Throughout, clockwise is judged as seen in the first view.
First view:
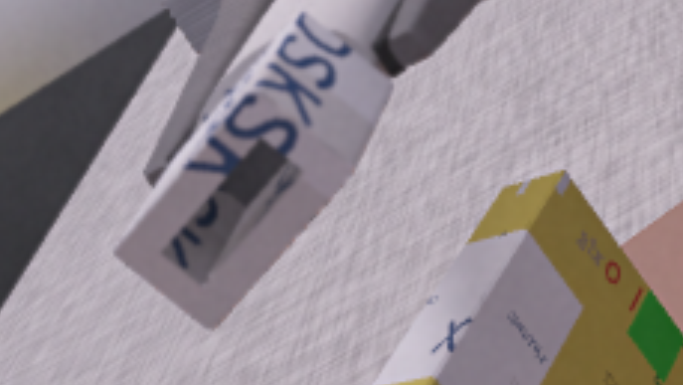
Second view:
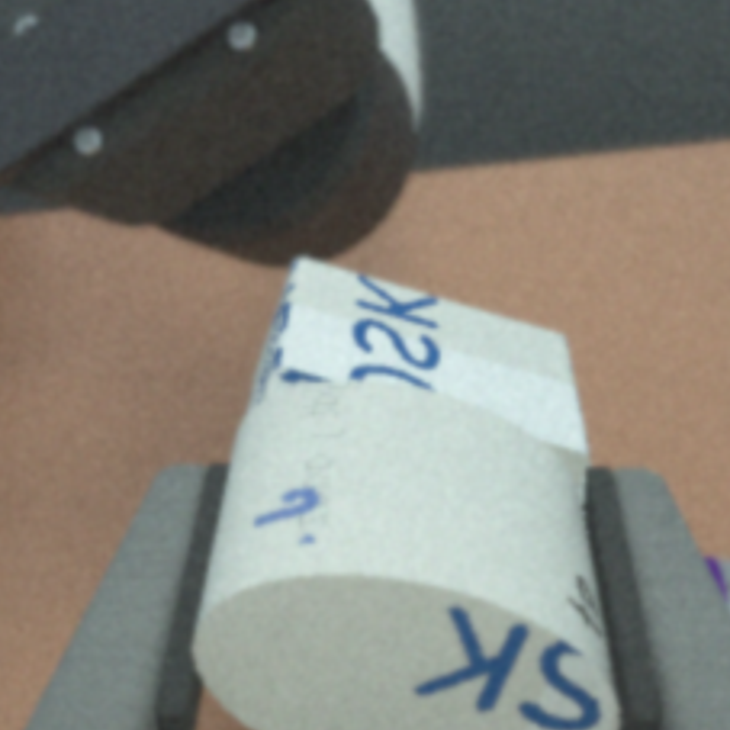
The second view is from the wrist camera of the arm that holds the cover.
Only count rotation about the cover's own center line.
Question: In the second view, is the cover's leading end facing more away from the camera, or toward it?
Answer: Away
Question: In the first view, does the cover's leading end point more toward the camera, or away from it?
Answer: Toward
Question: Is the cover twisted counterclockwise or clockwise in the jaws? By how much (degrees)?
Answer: Counterclockwise, 18 deg
